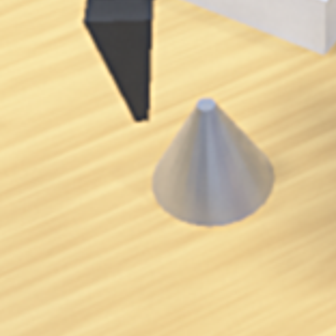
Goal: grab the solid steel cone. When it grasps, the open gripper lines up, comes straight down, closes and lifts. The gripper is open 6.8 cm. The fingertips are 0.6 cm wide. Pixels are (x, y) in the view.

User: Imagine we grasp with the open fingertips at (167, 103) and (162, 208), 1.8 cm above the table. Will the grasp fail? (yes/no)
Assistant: yes
